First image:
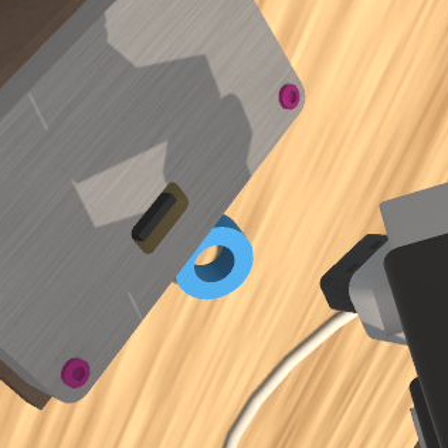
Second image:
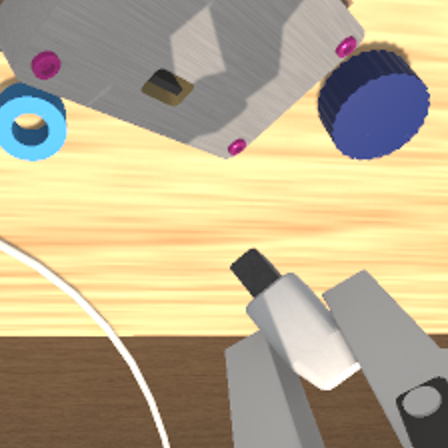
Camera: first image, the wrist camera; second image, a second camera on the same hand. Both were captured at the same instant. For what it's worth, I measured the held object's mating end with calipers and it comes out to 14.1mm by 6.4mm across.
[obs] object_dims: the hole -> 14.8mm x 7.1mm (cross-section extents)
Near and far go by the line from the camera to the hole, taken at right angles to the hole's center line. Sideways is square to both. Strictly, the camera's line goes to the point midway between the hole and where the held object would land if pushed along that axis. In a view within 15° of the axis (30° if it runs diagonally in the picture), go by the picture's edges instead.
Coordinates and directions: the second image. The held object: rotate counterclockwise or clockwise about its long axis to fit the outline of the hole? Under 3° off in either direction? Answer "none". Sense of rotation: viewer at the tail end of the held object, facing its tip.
Counterclockwise
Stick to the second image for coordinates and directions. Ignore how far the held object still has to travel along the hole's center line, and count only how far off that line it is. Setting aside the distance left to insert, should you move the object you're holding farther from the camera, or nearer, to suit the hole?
Nearer
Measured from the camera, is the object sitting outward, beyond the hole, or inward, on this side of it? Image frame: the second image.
Outward
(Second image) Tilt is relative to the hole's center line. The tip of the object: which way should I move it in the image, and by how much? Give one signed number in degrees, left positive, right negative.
-7°
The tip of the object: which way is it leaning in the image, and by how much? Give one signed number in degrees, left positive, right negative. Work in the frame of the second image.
7°
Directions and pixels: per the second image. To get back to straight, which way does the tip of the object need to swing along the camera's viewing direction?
Toward the camera
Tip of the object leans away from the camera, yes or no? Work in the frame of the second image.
Yes
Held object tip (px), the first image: (350, 271)
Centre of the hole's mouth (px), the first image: (160, 218)
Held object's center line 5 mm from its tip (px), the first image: (374, 273)
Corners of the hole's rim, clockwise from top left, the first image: (172, 178), (191, 203), (148, 257), (128, 233)
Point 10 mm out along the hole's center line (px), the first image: (193, 223)
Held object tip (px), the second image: (249, 263)
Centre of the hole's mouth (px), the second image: (168, 88)
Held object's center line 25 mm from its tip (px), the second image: (328, 360)
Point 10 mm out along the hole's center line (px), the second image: (189, 121)
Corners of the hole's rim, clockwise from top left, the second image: (160, 66), (196, 86), (175, 108), (138, 91)
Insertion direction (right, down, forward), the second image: [-0.45, -0.84, 0.32]
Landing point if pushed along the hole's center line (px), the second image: (151, 107)
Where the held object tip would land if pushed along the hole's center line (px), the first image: (176, 236)
